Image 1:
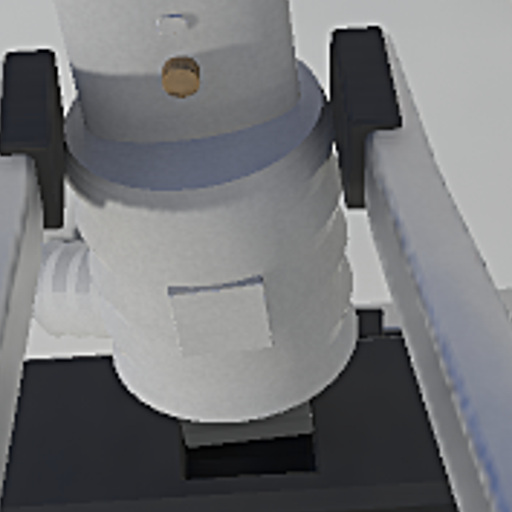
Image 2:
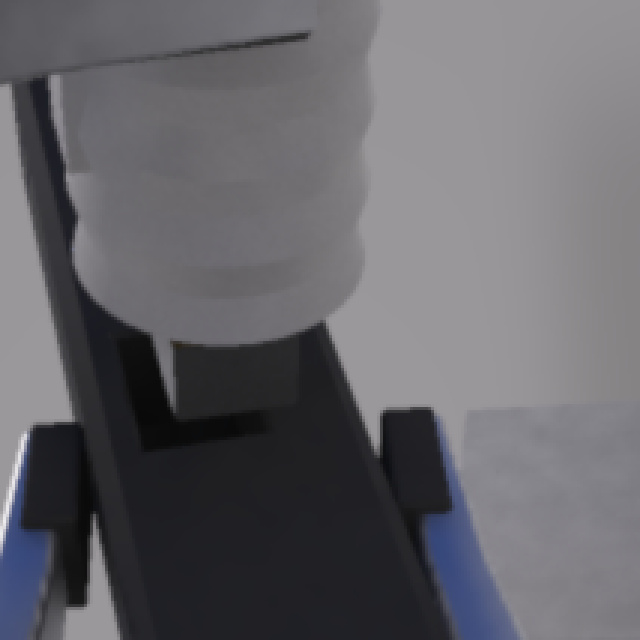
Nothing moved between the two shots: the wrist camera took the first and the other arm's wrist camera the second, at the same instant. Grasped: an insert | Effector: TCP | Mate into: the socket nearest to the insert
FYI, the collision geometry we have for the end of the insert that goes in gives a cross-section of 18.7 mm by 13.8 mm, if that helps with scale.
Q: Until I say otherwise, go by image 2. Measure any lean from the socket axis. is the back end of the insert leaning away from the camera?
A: yes
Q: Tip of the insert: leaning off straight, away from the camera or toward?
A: Toward
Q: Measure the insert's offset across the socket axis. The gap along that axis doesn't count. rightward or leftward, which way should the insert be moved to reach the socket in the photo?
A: leftward
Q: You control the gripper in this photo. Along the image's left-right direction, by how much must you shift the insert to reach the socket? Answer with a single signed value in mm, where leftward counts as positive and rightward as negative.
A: +3.6 mm
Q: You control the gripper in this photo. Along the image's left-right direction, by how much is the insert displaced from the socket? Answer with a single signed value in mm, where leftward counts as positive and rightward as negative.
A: -3.6 mm
